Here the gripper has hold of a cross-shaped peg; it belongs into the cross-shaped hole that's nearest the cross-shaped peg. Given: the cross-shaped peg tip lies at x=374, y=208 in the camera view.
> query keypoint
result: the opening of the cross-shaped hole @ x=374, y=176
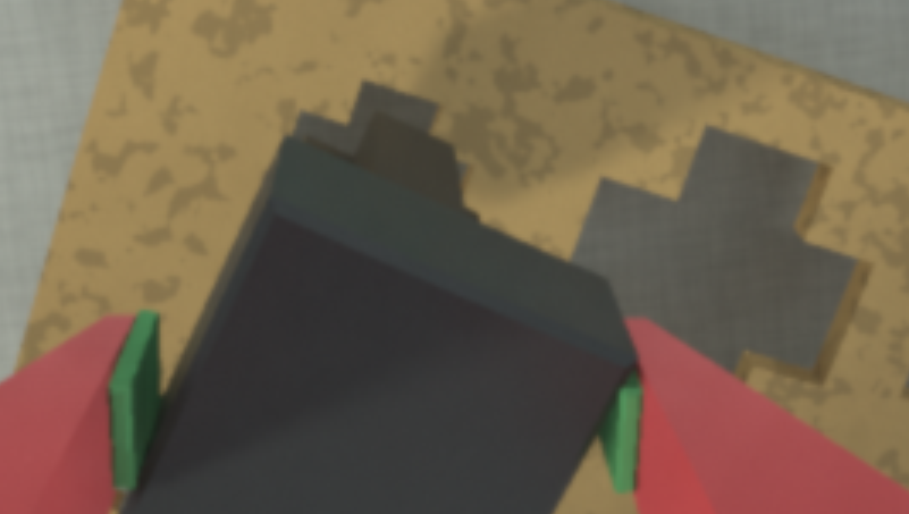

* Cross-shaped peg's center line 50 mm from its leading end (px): x=372, y=350
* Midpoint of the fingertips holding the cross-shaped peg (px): x=375, y=359
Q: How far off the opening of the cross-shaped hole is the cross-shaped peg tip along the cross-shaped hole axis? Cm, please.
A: Unclear from nearly end-on: about 0.4 to 2.7 cm. A look from the side would settle it.
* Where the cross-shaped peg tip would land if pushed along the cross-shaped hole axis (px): x=374, y=177
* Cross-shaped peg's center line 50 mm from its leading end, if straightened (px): x=372, y=350
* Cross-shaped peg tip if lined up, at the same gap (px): x=374, y=207
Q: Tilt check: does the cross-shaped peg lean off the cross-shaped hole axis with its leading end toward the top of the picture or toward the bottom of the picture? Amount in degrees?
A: 0 deg
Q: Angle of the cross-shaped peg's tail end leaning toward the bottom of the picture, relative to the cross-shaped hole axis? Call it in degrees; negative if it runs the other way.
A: 0
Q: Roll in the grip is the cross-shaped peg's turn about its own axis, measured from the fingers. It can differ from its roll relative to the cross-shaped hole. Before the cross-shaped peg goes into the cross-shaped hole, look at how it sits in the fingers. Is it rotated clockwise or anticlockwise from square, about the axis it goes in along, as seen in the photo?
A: It's rotated clockwise from square.
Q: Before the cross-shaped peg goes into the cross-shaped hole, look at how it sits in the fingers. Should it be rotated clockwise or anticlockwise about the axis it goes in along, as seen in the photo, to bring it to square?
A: It should be rotated anticlockwise.
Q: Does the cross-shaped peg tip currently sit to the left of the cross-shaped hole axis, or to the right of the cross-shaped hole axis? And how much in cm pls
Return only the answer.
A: 0.0 cm
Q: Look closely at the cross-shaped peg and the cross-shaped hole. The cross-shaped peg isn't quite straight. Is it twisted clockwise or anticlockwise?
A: clockwise
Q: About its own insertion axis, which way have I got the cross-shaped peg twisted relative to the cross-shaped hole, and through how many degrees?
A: Clockwise, through 7 degrees.
